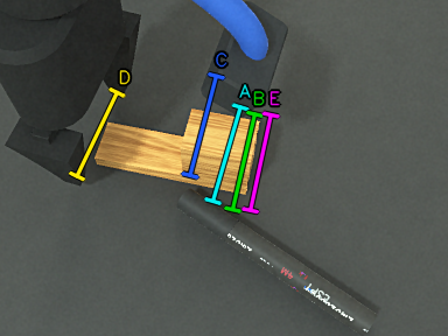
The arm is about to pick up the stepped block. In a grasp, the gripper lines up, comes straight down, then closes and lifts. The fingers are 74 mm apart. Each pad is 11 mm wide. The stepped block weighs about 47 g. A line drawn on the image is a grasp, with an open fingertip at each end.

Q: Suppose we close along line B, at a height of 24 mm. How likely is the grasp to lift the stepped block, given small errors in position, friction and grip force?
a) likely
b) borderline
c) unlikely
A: a
